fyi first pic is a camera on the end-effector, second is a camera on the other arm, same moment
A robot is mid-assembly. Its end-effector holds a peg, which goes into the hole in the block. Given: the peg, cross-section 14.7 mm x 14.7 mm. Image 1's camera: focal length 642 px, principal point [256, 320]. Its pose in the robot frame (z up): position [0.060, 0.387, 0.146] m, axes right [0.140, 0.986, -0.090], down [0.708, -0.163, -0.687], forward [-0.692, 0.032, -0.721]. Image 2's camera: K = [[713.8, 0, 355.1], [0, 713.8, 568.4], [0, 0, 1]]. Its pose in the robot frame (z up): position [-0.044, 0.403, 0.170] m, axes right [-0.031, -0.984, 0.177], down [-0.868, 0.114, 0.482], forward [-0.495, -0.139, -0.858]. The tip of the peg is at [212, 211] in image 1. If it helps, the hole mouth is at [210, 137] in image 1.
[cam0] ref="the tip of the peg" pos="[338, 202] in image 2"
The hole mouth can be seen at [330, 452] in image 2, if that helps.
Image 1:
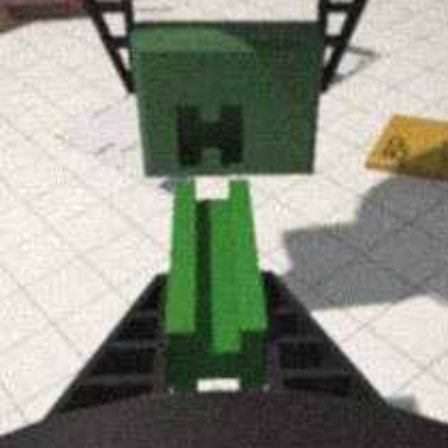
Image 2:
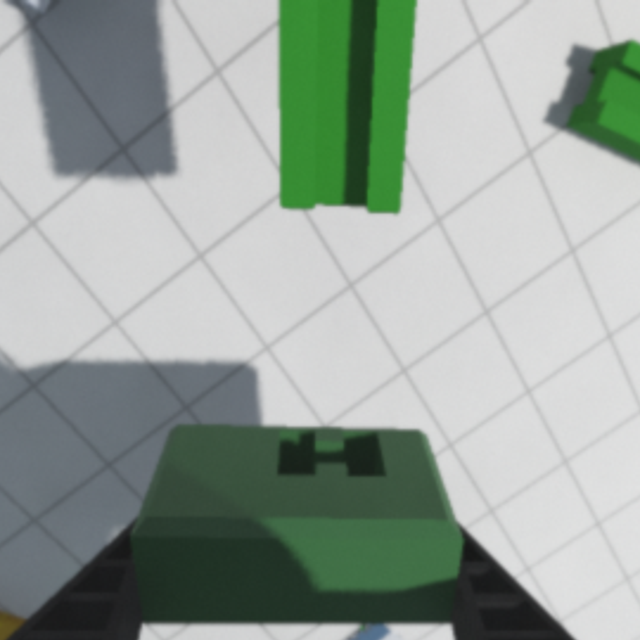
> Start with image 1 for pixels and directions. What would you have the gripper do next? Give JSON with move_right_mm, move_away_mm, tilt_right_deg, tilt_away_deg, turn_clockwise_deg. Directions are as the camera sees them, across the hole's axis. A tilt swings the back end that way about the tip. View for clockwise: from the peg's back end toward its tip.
{"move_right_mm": 0.0, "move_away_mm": 0.0, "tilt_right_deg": 0, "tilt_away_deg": 0, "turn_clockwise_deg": 0}
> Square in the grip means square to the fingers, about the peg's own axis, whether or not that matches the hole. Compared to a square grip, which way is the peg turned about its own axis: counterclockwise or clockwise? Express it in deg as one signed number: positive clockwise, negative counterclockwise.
0
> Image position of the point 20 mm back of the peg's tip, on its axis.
[214, 268]
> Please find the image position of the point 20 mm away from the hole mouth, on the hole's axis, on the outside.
[211, 175]
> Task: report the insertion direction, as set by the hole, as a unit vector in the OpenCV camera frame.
[-0.07, -0.65, 0.76]
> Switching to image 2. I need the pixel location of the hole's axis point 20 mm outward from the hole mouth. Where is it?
[334, 323]
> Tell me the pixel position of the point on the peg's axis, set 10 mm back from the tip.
[341, 111]
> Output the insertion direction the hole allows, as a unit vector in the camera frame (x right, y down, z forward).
[-0.05, 0.82, 0.57]
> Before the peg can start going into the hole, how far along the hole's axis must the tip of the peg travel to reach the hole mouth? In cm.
3.54 cm
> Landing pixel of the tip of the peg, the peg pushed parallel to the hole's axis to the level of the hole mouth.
[330, 452]
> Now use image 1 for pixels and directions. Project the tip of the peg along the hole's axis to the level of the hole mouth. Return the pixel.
[210, 137]
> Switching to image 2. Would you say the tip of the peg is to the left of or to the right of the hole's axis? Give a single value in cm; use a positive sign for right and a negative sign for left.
0.00
